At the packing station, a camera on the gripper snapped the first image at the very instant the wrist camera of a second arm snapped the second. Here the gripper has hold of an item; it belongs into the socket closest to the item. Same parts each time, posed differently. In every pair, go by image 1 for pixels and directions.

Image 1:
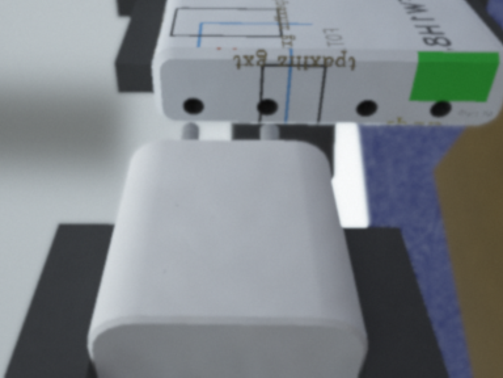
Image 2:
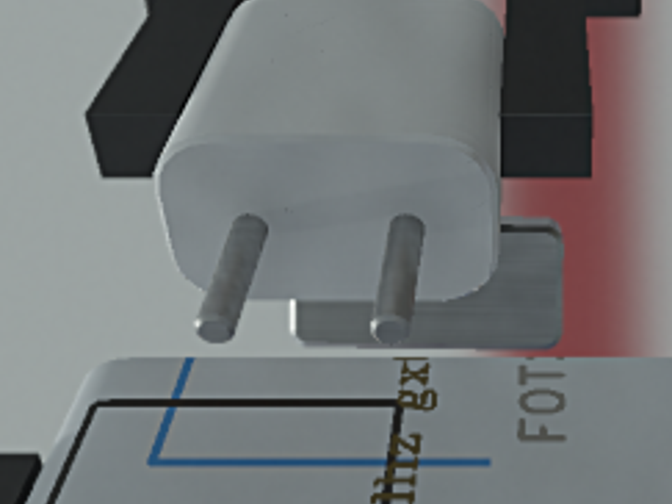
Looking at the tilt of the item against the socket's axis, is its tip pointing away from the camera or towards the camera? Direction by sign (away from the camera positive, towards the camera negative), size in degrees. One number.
0
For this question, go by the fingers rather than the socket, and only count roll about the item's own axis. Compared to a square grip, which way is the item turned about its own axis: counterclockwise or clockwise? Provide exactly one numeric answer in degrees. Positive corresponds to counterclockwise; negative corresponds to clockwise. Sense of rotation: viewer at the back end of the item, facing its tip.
0
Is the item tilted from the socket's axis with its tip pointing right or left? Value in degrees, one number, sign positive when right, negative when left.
0
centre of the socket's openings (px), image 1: [230, 106]
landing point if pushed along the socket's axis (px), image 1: [230, 106]

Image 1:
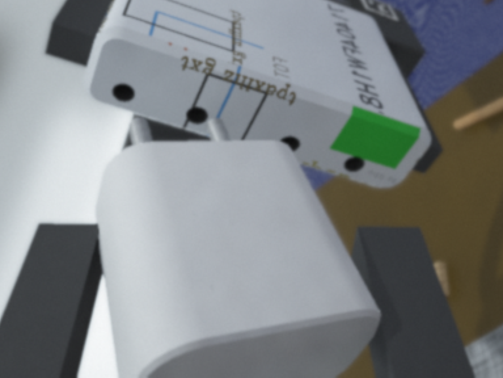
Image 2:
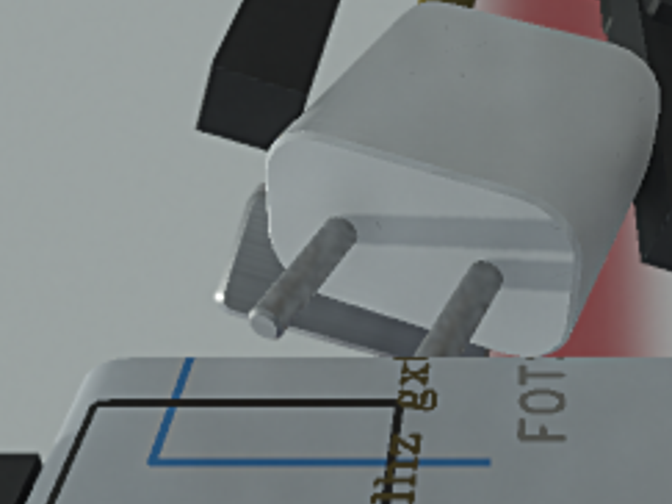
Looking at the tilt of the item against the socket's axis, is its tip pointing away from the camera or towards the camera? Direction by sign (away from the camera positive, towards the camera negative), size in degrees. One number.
-3
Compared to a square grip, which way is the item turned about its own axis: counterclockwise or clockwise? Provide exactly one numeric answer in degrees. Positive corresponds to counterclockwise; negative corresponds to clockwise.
-17
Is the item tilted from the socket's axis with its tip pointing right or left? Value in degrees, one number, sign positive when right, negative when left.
-19
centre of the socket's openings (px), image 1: [160, 104]
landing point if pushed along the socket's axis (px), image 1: [179, 105]
